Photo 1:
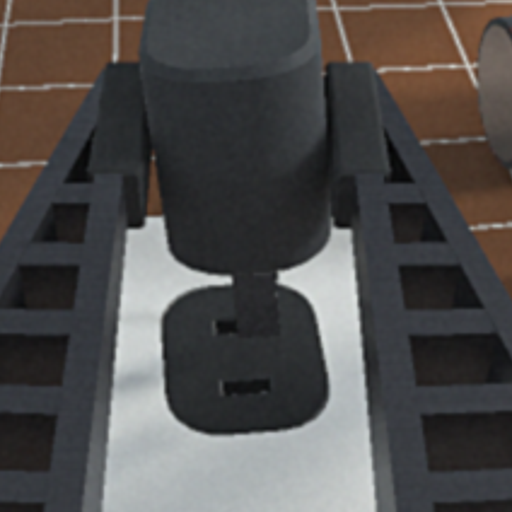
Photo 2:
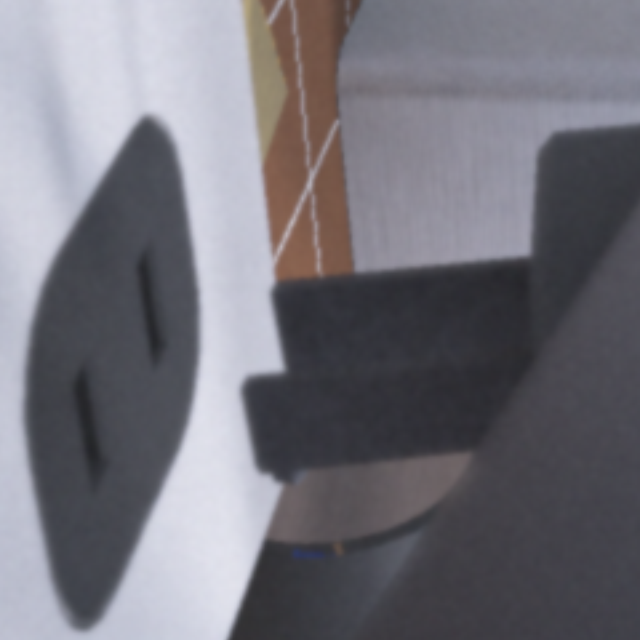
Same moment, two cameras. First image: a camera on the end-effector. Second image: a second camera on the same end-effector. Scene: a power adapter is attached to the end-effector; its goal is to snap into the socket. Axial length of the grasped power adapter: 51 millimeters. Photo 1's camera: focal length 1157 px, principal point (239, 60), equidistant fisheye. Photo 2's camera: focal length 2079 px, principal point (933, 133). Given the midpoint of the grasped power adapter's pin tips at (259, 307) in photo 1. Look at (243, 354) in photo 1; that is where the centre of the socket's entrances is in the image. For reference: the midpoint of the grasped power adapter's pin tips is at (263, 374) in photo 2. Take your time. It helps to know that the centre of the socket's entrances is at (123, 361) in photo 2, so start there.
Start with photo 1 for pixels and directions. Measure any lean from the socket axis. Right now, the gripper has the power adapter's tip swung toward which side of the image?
Right
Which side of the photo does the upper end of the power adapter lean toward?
The left.
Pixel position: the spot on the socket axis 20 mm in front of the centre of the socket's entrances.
(243, 264)
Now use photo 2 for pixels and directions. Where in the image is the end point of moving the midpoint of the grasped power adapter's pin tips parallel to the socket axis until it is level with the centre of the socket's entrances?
(142, 372)
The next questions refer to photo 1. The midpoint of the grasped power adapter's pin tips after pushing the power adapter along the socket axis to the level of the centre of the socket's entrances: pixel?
(258, 340)
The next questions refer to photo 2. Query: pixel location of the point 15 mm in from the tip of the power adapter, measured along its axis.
(498, 350)
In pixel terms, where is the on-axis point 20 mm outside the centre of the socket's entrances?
(447, 368)
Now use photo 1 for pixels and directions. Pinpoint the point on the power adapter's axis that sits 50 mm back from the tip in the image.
(229, 17)
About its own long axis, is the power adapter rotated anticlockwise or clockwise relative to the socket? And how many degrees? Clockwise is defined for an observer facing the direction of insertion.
clockwise, 6 degrees
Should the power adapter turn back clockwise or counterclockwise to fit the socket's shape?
counterclockwise
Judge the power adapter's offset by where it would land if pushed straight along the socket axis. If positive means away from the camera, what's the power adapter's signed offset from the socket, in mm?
+3.0 mm
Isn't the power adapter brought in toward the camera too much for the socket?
No
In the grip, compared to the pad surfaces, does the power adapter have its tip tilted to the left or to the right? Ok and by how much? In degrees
right, 5 degrees
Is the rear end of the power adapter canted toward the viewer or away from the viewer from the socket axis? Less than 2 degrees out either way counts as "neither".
away
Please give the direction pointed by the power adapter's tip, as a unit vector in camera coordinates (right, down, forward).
[0.09, 0.87, 0.48]
